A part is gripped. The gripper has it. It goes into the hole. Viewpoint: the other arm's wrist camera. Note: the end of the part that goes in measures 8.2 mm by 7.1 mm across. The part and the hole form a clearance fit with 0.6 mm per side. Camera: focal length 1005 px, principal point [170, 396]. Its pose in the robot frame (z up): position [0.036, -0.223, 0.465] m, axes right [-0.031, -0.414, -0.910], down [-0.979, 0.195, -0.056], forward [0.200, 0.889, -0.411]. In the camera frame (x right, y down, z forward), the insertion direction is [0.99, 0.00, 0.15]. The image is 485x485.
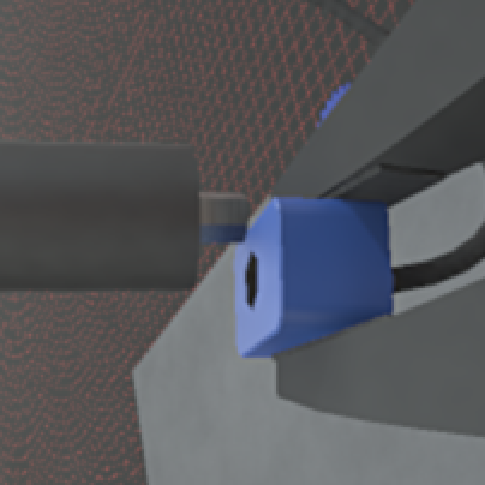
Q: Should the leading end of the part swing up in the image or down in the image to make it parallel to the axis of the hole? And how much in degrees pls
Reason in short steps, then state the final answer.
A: Leading end at [243, 218]
30 mm back along its center line: [50, 217]
If it were straight, that would be at [50, 213]
The difference has a component of 3.9 px down in the image
At about 6.68 px/mm, that's 3.9 / 6.68 = 0.6 mm
Its back end leans asin(0.6 / 30) = 1° that way, so its leading end points up in the image
=> 1° down

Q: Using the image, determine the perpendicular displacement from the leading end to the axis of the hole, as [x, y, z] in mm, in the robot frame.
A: [-10.9, -2.2, 0.6]

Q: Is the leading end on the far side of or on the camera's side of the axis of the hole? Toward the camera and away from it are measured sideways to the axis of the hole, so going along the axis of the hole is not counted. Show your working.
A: Leading end at [243, 218], hole at [251, 280]
Gap along the axis ≈ 0.2 mm
Pushed straight in, it lands at [245, 218]
Its miss has a component of 8.7 px away from the camera
Scale that way ≈ 1.47 px/mm
Offset = 8.7 / 1.47 = 5.9 mm
=> far side

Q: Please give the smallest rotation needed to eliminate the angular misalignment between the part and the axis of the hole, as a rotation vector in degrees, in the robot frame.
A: [0, 1, 0]

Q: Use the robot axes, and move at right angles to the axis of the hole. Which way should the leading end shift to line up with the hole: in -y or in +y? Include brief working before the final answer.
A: Move down in the image ≈ 9.5 mm, along [-0.94, 0.33, -0.10]
Move away from the camera ≈ -5.9 mm, along [0.35, 0.90, -0.26]
y: 9.5 × 0.33 + -5.9 × 0.9 = -2.2 mm
=> -y

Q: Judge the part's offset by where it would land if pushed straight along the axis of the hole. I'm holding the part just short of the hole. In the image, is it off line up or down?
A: up

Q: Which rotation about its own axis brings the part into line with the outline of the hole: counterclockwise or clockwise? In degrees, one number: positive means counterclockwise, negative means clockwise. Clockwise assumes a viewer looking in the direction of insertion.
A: 1

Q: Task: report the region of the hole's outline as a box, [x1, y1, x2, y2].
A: [245, 251, 258, 310]

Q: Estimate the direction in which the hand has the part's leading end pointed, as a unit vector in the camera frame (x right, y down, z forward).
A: [0.99, -0.02, 0.15]

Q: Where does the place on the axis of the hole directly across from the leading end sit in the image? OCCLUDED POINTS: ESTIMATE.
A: [250, 280]
